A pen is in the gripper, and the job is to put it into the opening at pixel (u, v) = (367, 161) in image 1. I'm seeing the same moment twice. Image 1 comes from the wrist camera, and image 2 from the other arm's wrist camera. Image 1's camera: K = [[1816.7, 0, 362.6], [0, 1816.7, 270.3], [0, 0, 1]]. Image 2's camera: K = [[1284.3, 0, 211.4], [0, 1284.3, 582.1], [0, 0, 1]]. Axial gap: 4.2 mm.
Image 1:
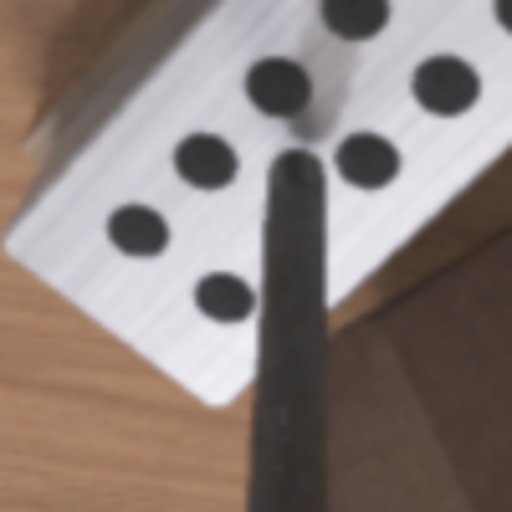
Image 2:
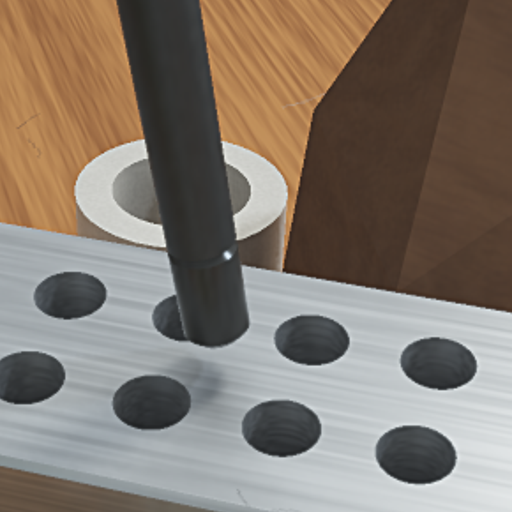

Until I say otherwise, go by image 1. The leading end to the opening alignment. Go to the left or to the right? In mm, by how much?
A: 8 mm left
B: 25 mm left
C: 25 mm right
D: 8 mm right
D
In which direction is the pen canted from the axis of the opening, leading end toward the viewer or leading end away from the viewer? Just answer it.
away
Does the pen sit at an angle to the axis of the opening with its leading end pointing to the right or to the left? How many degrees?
left, 7°
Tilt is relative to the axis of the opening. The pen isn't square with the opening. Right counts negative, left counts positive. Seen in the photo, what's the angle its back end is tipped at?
-7°
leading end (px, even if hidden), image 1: (296, 171)
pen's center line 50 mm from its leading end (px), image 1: (290, 375)
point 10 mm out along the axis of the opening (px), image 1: (357, 201)
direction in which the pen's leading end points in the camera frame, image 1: [-0.02, -0.46, 0.89]
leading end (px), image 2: (217, 333)
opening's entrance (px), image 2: (189, 317)
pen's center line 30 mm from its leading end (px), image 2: (171, 74)
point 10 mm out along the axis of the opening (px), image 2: (187, 247)
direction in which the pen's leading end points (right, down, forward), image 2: [0.15, 0.68, 0.72]
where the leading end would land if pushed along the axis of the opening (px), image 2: (217, 361)
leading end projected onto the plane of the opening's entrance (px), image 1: (301, 155)
